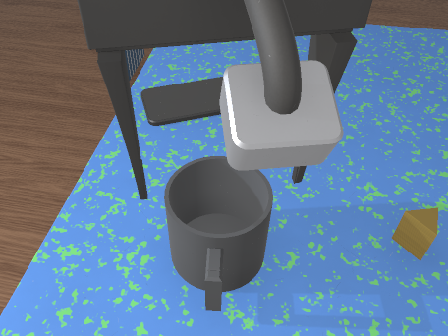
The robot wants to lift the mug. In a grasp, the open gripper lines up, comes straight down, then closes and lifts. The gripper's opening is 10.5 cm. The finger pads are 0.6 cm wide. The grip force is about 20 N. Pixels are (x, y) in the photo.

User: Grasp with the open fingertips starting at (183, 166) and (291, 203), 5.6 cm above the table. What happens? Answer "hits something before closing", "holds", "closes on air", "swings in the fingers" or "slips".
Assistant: slips
